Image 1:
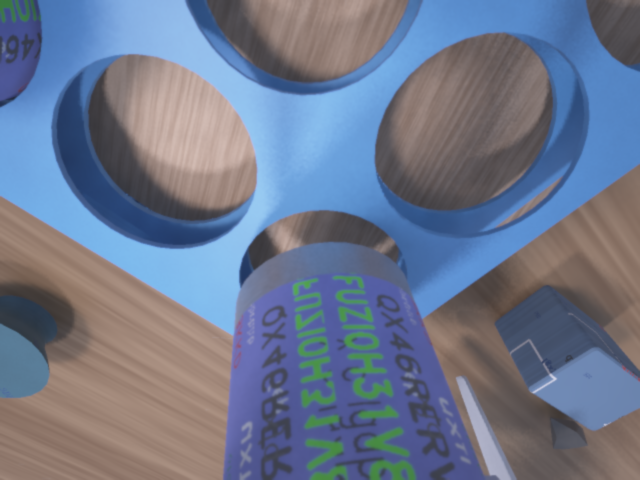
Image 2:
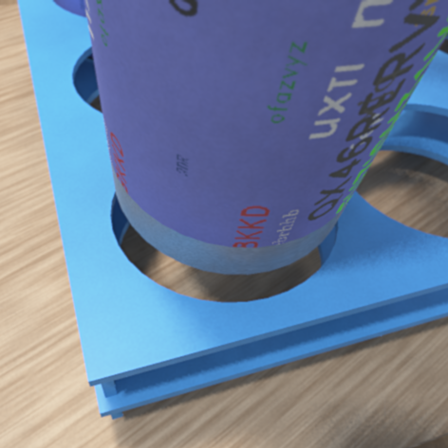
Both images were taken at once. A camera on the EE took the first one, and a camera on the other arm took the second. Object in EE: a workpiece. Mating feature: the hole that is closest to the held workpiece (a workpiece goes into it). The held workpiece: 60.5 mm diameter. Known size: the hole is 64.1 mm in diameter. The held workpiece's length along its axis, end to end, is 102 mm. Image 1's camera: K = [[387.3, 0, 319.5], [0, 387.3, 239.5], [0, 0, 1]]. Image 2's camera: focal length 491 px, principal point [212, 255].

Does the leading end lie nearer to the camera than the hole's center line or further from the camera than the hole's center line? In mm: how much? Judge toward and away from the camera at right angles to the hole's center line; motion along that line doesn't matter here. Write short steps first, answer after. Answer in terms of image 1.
Image 1: leading end at [323, 304], hole at [323, 285]
Image 2: leading end at [229, 174], hole at [225, 207]
Let g be the gap along the axis, d the offset away from image 1's camera, and s the offset to the right in image 1
s ≈ 0.1 mm
In image 1 it looks 6.7 mm out along the axis: 0.61 g + 0.79 d = 6.7
In image 2 it looks 8.7 mm out along the axis: 0.7 g - 0.65 d - 0.31 s = 8.7
Solving: g = 11.9 mm, d = -0.7 mm
Answer: Nearer, 0.7 mm
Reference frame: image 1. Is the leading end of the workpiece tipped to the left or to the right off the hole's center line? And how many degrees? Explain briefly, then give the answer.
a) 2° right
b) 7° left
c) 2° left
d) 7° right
Leading end at [323, 304]
50 mm back along its center line: [346, 453]
If it were straight, that would be at [321, 439]
The difference has a component of 25.1 px to the right
At about 4.01 px/mm, that's 25.1 / 4.01 = 6.3 mm
Its back end leans asin(6.3 / 50) = 7° that way, so its leading end points to the left
Answer: b
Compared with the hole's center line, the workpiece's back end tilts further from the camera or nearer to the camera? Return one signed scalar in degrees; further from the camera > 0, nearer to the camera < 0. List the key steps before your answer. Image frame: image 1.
If it were straight, the workpiece would be seen about 41° from end-on
It's seen about 49° from end-on
Its back end leans 49 - 41 = 8° further from the camera, so its leading end points nearer to the camera
Answer: 8
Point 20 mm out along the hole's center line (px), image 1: [322, 321]
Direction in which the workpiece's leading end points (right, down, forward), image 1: [-0.11, -0.63, 0.77]
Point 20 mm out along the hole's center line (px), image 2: [230, 152]
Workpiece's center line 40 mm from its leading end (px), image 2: [253, 49]
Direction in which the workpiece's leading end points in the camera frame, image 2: [-0.08, 0.46, 0.88]
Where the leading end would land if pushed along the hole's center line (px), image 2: [226, 206]
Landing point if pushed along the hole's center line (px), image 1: [323, 283]
